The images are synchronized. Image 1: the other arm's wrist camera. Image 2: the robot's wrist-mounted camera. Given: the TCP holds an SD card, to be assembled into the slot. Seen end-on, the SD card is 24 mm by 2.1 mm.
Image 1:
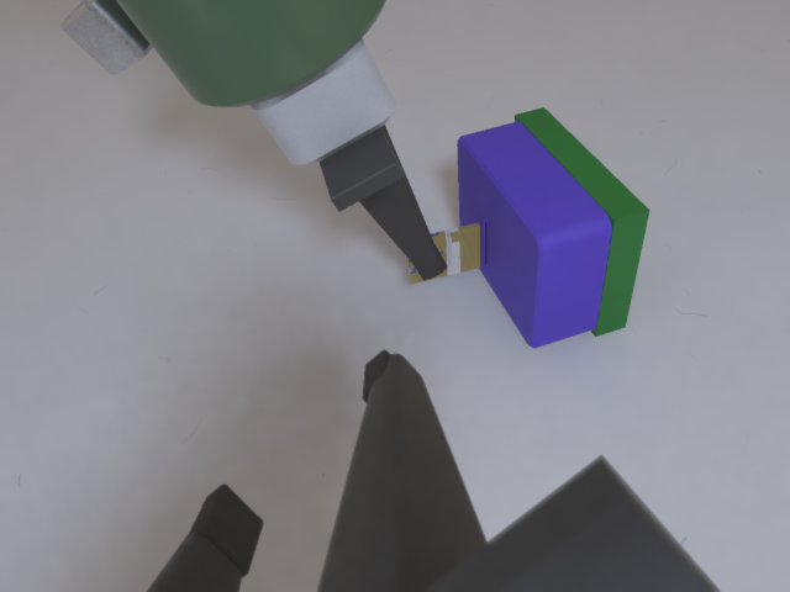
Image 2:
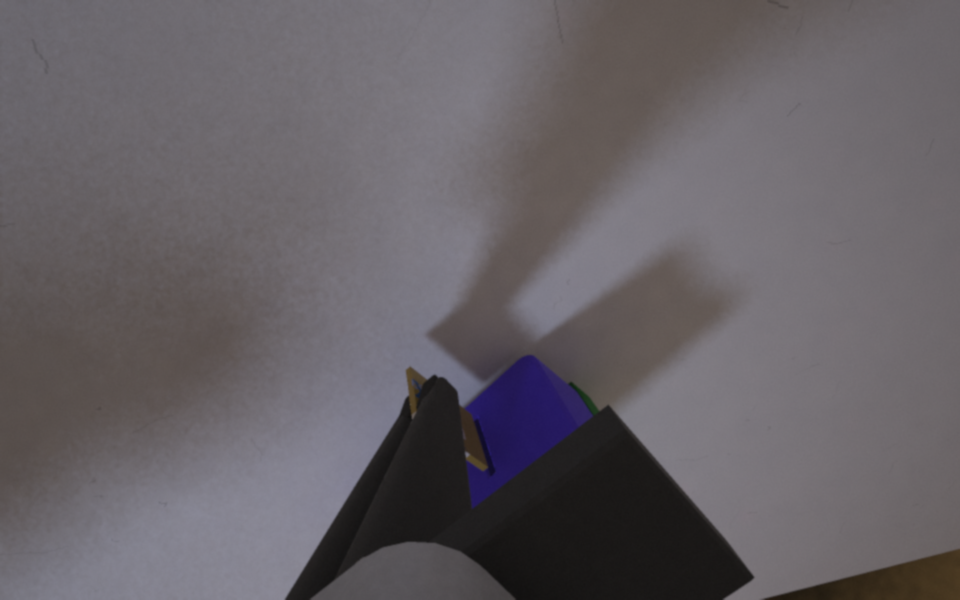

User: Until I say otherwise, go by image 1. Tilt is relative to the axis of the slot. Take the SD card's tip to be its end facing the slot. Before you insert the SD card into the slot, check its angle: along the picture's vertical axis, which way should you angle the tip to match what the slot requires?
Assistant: Up
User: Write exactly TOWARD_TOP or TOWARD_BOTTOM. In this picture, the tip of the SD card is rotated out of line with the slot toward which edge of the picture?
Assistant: TOWARD_BOTTOM
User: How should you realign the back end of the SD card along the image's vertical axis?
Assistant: Tilt it down
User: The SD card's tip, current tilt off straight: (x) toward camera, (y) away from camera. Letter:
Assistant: x
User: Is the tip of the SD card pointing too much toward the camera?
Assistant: Yes
